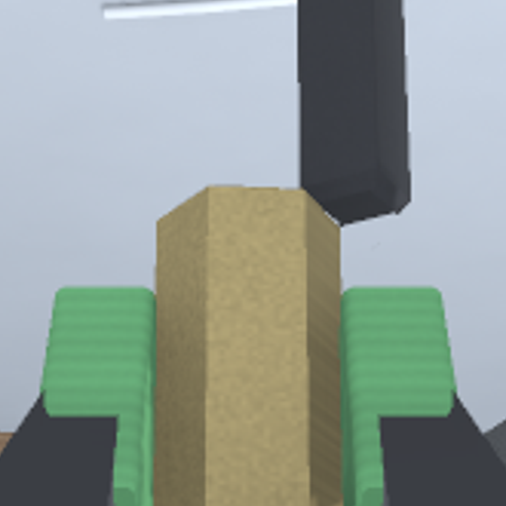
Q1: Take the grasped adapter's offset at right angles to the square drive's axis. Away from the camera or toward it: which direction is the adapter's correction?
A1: Toward the camera.

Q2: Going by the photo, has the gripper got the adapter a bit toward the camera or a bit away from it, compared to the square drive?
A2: A bit away from the camera, 2.6 mm.

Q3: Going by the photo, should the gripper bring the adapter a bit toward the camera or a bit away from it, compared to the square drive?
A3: A bit toward the camera, 2.6 mm.

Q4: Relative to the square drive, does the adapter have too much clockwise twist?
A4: Yes.

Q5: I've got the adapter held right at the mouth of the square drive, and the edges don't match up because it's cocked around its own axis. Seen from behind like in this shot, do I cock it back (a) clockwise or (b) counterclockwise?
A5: b

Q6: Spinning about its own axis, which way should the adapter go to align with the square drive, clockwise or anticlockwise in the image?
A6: It should go anticlockwise.

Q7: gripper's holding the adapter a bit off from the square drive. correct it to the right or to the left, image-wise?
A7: to the right

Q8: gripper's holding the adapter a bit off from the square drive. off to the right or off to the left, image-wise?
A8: to the left

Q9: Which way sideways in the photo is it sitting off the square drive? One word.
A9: left
